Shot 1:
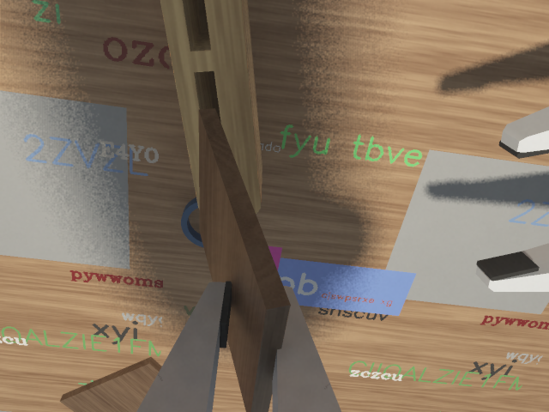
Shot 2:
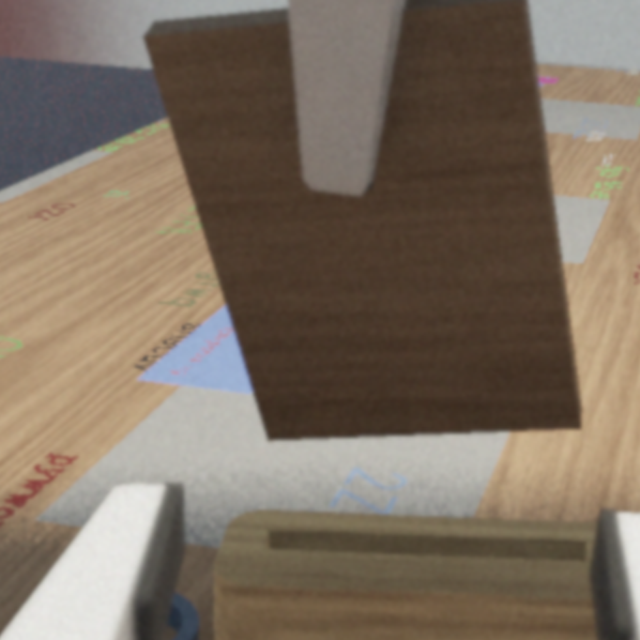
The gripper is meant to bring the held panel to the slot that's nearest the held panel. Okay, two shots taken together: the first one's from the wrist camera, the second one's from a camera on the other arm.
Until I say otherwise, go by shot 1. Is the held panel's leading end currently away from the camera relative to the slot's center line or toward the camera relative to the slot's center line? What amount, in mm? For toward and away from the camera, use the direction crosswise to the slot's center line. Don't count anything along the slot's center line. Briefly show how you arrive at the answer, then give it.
Shot 1: leading end at (206, 175), slot at (214, 143)
Shot 2: leading end at (423, 426), slot at (427, 544)
Let g be the gap along the axis, d the offset away from shot 1's camera, and s the offset to the right in shot 1
s ≈ -0.3 mm
In shot 1 it looks 13.4 mm out along the axis: 0.45 g + 0.89 d = 13.4
In shot 2 it looks 22.7 mm out along the axis: 0.87 g + 0.16 d - 0.46 s = 22.7
Solving: g = 25.5 mm, d = 2.1 mm
=> away, 2.1 mm
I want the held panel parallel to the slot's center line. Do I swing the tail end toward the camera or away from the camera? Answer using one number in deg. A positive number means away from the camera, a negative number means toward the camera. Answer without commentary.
-6
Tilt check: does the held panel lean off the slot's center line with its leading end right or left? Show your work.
Leading end at (206, 175)
50 mm back along its center line: (235, 270)
If it were straight, that would be at (188, 255)
The difference has a component of 50.0 px right
At about 3.1 px/mm, that's 50.0 / 3.1 = 16.1 mm
Its tail end leans asin(16.1 / 50) = 19° that way, so its leading end points left
=> left
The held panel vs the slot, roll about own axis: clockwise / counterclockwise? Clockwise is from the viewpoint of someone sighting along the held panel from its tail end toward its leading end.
clockwise
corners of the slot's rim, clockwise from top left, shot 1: (193, 72), (213, 71), (232, 203), (215, 204)
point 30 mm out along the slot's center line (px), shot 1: (206, 177)
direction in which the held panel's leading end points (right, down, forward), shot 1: [-0.29, -0.67, 0.68]
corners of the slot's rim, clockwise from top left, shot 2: (268, 528), (585, 540), (589, 561), (263, 548)
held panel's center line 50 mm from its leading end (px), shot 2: (375, 210)
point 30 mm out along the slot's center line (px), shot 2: (433, 407)
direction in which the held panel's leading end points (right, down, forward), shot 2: [0.15, 0.82, 0.56]
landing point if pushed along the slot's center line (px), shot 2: (418, 542)
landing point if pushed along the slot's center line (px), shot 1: (213, 147)
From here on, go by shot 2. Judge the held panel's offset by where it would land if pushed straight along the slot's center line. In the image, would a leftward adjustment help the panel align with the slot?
No
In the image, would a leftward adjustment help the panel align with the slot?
No
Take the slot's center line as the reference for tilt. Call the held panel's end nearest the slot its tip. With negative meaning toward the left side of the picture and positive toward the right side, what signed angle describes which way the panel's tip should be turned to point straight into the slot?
-11°
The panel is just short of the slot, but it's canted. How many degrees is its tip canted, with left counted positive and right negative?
-11°
